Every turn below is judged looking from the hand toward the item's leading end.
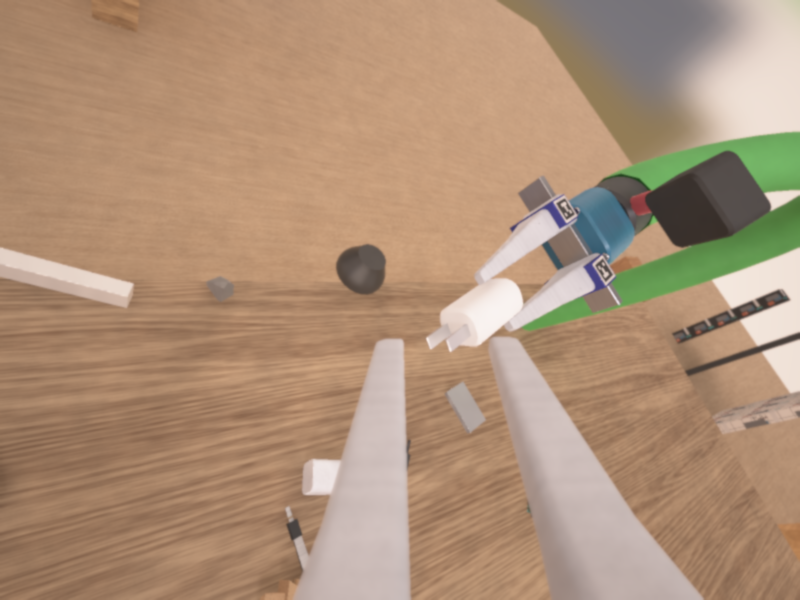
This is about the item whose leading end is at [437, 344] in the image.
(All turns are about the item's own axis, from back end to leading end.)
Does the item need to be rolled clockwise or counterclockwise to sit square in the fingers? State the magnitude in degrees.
Clockwise, 20°

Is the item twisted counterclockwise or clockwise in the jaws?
Counterclockwise

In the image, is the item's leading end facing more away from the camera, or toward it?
Toward
